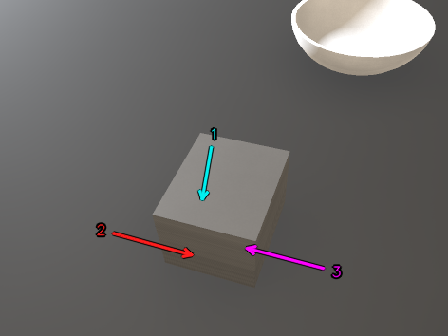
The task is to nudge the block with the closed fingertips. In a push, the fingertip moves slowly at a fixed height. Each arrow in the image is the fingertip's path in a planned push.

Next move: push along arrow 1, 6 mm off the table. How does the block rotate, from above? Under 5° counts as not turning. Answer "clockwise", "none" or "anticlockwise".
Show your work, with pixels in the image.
The push goes from (211, 147) to (202, 199).
In the image, it goes mostly down.
The center of mass is at (226, 207). Projected to the push's height, it's at (227, 224).
The push's line passes left of the center of mass.
Pushing down, left of the center of mass, turns it counterclockwise.
Answer: anticlockwise
